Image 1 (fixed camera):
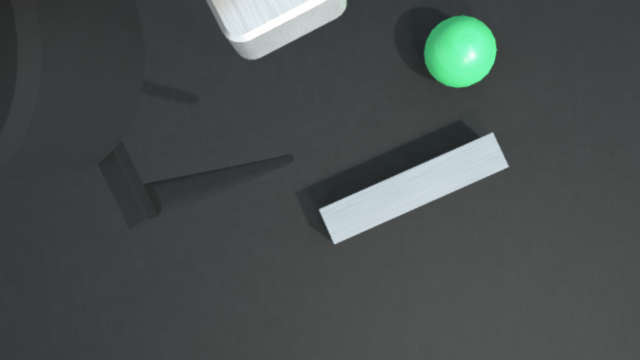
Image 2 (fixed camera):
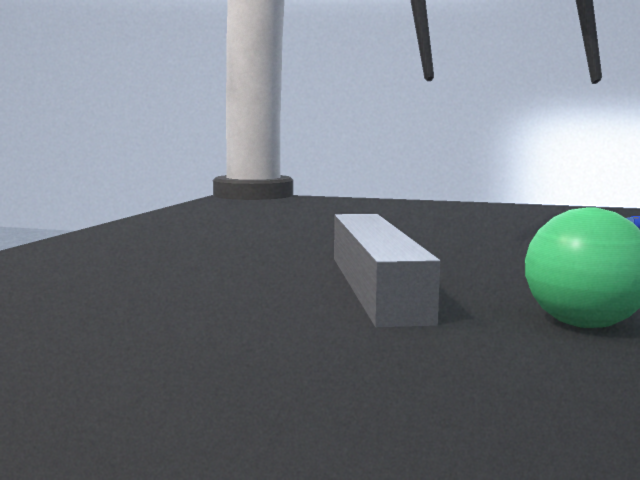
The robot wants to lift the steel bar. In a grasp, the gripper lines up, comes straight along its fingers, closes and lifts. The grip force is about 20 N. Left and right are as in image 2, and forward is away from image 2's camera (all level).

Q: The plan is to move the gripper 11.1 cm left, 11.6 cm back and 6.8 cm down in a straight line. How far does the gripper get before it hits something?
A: All the way
